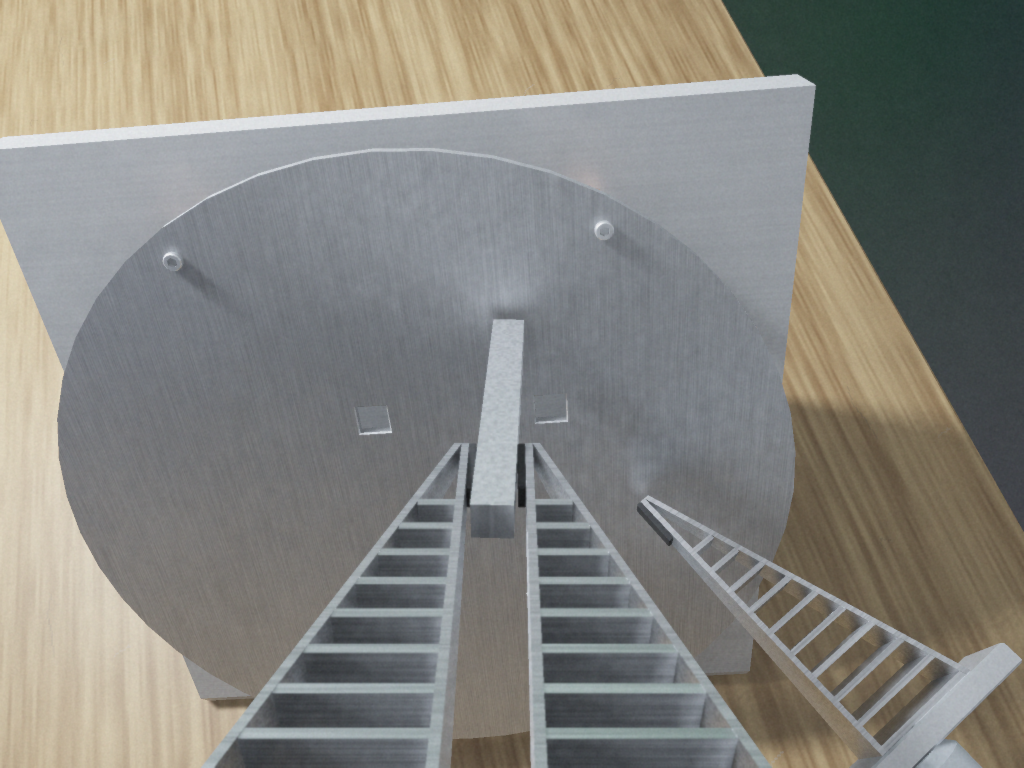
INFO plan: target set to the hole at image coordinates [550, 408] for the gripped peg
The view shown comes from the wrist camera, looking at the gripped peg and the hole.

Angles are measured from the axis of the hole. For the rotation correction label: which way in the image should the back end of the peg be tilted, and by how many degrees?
Right, 2°

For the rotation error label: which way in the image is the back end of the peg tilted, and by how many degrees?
Left, 2°

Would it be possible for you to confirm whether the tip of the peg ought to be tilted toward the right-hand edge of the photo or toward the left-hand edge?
It ought to be tilted toward the left-hand edge.

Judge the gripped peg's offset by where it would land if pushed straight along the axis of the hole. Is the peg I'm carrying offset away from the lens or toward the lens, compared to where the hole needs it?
It's offset toward the lens.

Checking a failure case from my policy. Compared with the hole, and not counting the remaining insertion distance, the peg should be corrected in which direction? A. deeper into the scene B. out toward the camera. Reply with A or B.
A

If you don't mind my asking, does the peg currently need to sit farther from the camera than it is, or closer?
farther

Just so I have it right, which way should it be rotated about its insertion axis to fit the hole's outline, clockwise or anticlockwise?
Anticlockwise

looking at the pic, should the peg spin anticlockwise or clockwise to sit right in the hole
anticlockwise

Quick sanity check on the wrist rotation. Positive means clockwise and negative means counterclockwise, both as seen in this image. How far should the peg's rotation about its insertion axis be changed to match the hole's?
-4°

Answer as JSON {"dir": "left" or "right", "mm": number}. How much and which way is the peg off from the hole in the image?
{"dir": "left", "mm": 10.5}

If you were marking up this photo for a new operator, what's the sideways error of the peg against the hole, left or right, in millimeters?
Left, 10.5 mm
